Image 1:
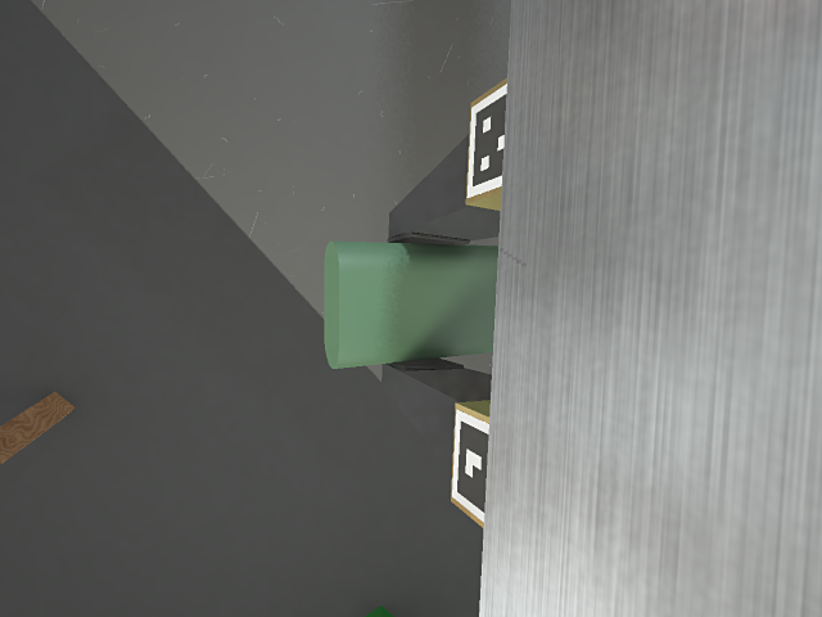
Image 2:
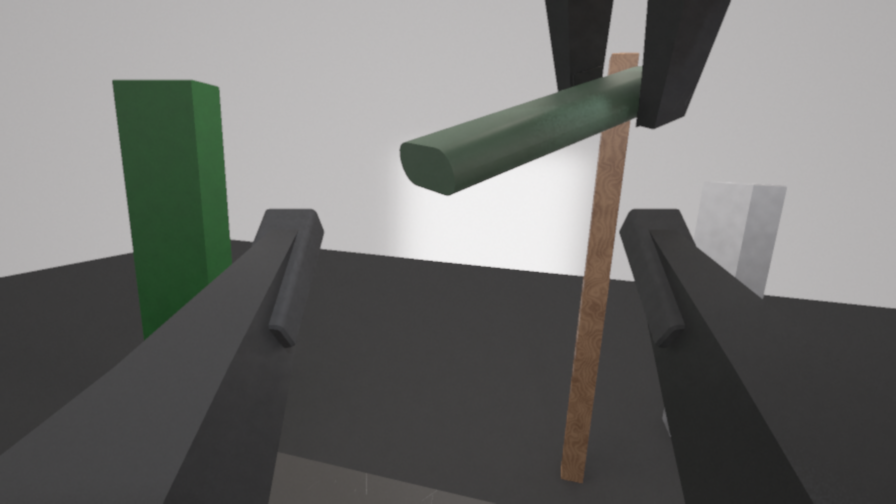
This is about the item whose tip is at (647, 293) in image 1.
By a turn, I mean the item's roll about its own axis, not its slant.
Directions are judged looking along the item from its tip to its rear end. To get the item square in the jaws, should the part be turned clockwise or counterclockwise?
clockwise
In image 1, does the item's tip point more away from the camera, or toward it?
away
